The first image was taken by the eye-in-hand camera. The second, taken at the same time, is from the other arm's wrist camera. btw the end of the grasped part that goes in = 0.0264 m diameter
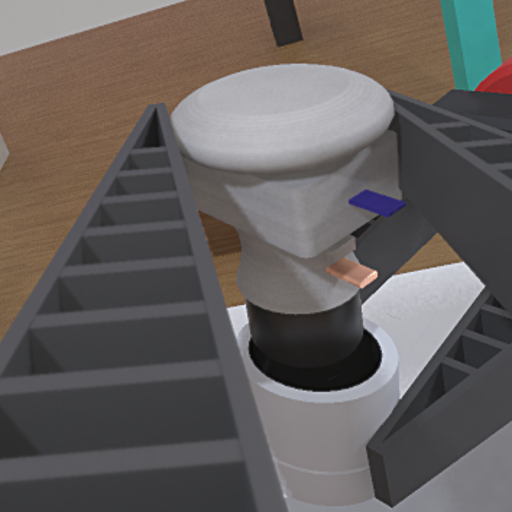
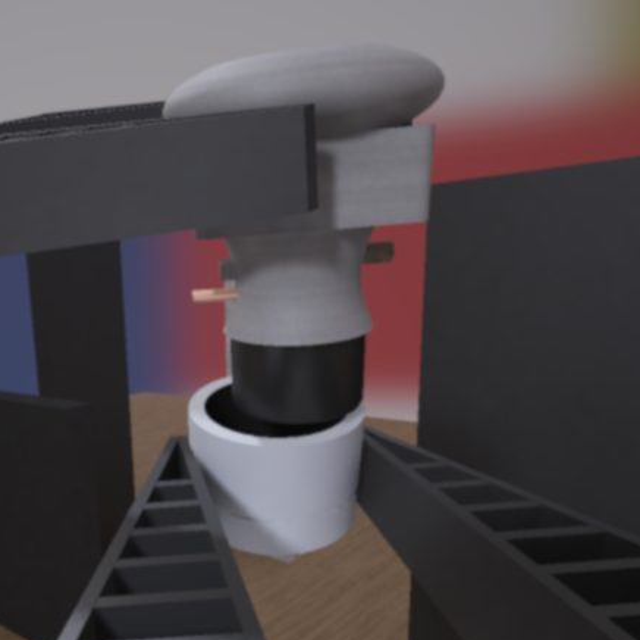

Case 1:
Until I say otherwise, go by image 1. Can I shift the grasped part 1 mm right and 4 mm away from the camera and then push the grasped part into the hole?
No. That move goes the wrong way. Tilt the grasped part's rear end 3° right and 5° away from the camera, pivoting on its tip. Move the grasped part 1 mm right and 4 mm towards the camera. Then push it straight in.
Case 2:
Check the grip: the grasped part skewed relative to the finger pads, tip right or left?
right
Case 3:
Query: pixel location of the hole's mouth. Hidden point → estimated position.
[313, 348]
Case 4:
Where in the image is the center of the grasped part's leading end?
[305, 330]
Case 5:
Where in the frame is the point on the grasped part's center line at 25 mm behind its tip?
[293, 239]
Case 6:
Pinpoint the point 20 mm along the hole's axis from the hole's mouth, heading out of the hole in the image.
[308, 270]
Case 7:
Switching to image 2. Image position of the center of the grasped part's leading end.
[296, 401]
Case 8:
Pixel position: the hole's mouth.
[274, 404]
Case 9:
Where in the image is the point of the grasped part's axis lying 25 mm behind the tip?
[296, 279]
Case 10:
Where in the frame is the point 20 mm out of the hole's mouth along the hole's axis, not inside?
[277, 313]
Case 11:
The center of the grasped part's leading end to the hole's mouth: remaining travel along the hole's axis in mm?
2 mm
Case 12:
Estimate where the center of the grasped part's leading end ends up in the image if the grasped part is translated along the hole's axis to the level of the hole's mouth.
[296, 408]
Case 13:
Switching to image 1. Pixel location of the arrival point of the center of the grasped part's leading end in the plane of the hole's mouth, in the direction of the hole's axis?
[306, 336]
